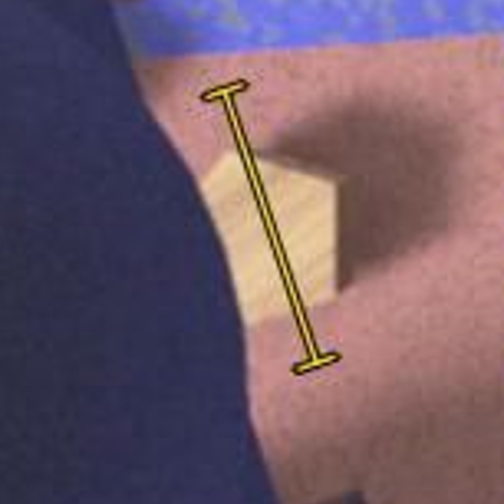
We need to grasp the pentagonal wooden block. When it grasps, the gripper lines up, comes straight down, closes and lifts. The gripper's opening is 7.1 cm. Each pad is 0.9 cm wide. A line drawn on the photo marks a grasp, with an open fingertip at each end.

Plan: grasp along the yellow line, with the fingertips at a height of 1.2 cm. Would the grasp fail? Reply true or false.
false
